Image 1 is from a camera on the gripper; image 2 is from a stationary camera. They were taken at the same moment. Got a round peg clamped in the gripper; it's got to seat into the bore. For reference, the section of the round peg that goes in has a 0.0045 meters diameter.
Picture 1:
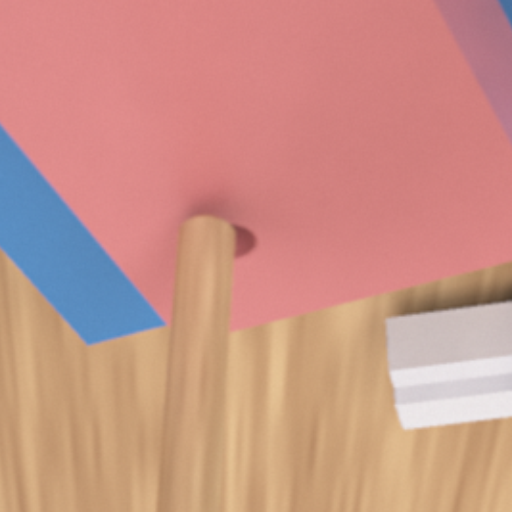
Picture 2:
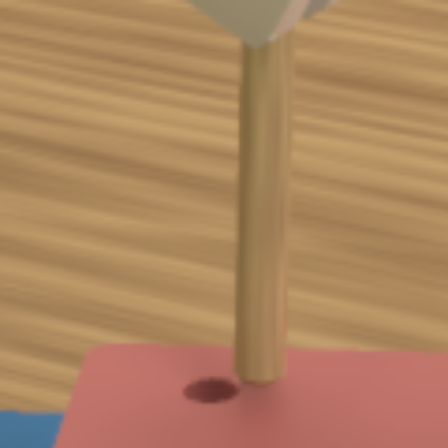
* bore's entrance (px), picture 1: (225, 244)
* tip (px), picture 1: (207, 226)
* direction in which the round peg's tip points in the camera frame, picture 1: [0.07, -0.75, 0.66]
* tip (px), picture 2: (259, 379)
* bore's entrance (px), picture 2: (210, 389)
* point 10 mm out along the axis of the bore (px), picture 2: (208, 284)
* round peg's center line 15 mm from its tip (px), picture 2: (263, 215)
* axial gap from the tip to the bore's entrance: 1.3 mm
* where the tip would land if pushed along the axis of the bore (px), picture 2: (259, 392)
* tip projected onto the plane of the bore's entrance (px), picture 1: (207, 213)

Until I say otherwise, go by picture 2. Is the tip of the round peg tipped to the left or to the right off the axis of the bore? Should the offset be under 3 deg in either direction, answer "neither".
neither

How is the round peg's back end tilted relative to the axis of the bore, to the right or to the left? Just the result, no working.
right

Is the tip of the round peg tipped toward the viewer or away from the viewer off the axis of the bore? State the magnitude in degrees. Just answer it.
toward, 3.2 deg

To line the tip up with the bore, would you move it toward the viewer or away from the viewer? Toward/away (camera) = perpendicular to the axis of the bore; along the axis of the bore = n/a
away

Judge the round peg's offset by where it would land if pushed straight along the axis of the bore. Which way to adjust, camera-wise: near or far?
Far.

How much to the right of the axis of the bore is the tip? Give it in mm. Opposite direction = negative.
+4.3

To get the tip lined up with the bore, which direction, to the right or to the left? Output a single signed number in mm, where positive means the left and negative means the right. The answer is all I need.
+4.3

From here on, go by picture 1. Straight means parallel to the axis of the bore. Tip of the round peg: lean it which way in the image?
Left

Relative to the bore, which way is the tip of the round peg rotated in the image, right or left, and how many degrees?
Right, 3.8 degrees

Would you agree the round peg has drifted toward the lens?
Yes

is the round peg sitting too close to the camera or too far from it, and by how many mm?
too close to the camera, 4.1 mm
